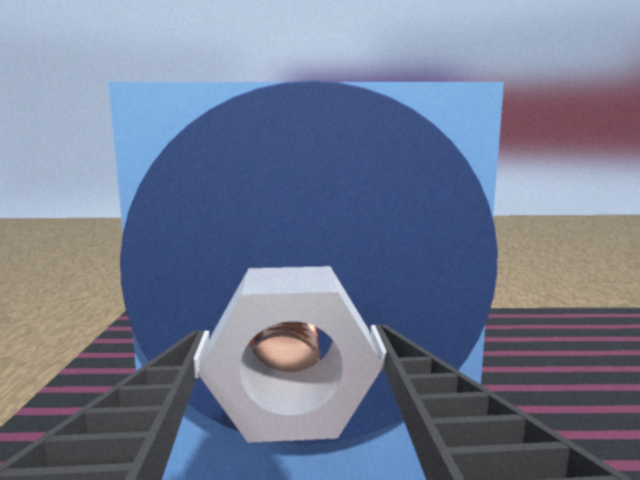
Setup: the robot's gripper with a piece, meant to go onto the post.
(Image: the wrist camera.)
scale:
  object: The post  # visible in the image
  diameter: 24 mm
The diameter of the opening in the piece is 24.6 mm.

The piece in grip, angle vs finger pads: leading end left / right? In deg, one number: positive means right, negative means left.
0.0
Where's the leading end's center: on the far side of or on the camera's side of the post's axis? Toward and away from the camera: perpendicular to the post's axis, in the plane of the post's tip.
Camera's side
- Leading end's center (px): (290, 332)
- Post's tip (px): (281, 371)
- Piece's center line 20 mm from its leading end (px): (291, 368)
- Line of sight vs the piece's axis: 25.0 degrees
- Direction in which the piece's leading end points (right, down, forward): [-0.06, -0.21, 0.98]
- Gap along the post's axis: 0 mm
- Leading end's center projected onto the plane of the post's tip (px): (290, 332)
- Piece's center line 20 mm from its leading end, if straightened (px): (291, 368)
